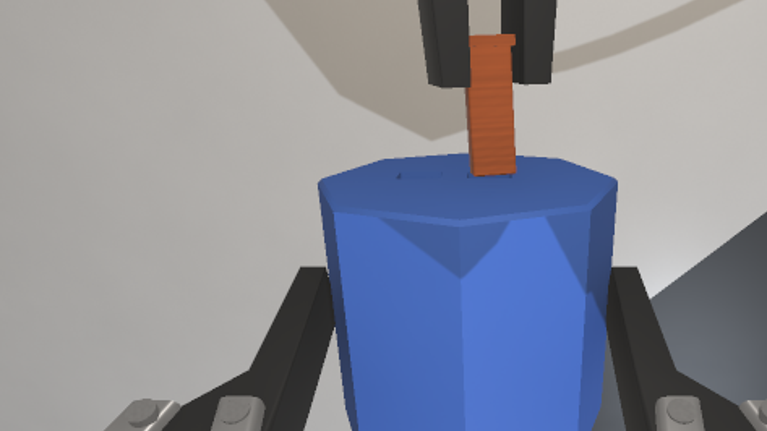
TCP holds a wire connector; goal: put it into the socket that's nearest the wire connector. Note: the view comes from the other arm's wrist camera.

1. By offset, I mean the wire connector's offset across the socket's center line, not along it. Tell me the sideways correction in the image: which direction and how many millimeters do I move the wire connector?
Left, 0.8 mm

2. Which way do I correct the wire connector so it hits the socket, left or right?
left

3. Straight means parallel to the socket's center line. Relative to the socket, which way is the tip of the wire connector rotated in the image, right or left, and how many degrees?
Right, 3 degrees

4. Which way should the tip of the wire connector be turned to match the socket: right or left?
Left

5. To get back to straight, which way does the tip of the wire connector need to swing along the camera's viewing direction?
Away from the camera

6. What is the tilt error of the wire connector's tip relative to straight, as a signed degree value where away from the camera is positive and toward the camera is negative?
-5°

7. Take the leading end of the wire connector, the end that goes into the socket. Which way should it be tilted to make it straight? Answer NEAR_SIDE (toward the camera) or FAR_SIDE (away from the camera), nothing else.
FAR_SIDE
